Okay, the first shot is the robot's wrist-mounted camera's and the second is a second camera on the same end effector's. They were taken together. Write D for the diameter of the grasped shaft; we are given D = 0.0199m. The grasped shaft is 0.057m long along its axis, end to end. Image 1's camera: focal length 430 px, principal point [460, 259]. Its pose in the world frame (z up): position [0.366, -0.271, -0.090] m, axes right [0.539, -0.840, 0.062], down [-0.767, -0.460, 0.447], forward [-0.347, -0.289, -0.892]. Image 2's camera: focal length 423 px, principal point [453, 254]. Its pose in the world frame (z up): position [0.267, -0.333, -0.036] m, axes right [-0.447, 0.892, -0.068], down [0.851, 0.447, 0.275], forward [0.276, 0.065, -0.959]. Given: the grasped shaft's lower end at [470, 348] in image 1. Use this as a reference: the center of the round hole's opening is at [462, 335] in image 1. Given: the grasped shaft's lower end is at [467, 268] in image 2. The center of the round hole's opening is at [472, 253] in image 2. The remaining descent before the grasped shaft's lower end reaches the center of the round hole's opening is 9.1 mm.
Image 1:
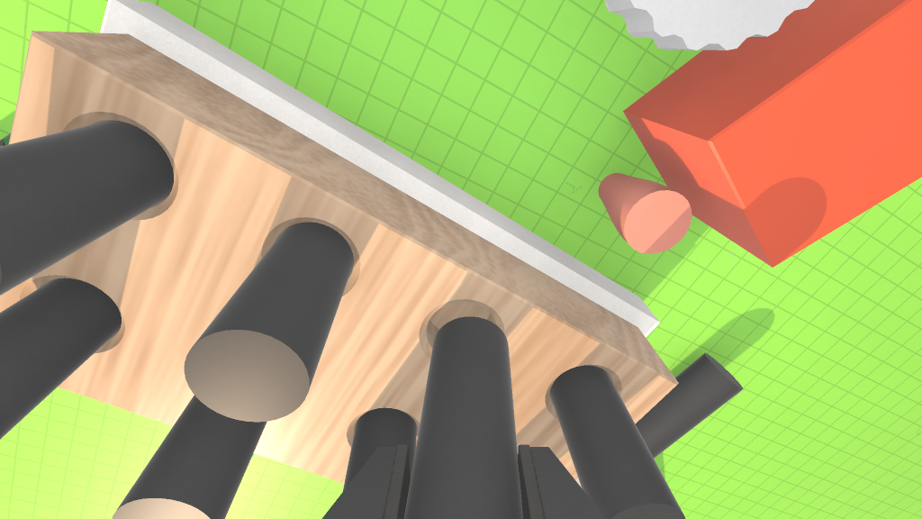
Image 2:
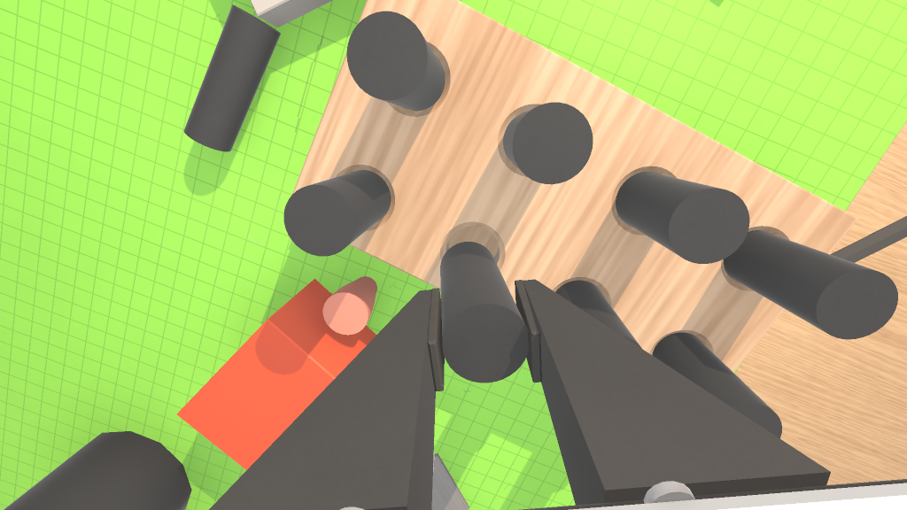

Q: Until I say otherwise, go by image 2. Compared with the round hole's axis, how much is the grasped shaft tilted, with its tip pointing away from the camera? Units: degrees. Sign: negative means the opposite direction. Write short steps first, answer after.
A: If it were straight, the grasped shaft would be seen about 18° from end-on
It's seen about 18° from end-on
Its tail end leans 18 - 18 = 0°
So: 0
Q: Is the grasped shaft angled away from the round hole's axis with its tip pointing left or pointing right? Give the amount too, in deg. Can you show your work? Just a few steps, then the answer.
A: Tip at [467, 268]
50 mm back along its center line: [482, 330]
If it were straight, that would be at [460, 331]
The difference has a component of 21.8 px right
At about 4.1 px/mm, that's 21.8 / 4.1 = 5.3 mm
Its tail end leans asin(5.3 / 50) = 6° that way, so its tip points left
So: 6° left
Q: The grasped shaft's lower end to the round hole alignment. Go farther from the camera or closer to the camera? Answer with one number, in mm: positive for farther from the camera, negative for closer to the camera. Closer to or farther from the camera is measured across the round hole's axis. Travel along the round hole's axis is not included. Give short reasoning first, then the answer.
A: Image 2: tip at [467, 268], round hole at [472, 253]
Image 1: tip at [470, 348], round hole at [462, 335]
Let g be the gap along the axis, d the offset away from image 2's camera, and s the offset to the right in image 2
s ≈ -1.1 mm
In image 2 it looks 5.4 mm out along the axis: 0.27 g + 0.96 d + 0.01 s = 5.4
In image 1 it looks 3.4 mm out along the axis: 0.6 g - 0.77 d - 0.22 s = 3.4
Solving: g = 9.2 mm, d = 3.1 mm
So: -3.1
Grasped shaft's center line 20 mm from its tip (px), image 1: [468, 404]
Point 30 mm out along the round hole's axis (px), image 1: [470, 417]
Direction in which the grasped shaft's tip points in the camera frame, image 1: [0.05, -0.44, 0.90]
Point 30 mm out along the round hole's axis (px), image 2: [470, 280]
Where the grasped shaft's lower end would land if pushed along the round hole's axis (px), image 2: [468, 261]
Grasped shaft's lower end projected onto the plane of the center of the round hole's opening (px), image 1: [468, 327]
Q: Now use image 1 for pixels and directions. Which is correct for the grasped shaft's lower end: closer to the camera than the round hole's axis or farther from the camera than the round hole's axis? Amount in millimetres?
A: 2.6 mm closer
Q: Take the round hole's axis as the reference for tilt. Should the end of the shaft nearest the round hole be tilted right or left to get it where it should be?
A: left
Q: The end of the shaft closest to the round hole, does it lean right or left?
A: It leans right.
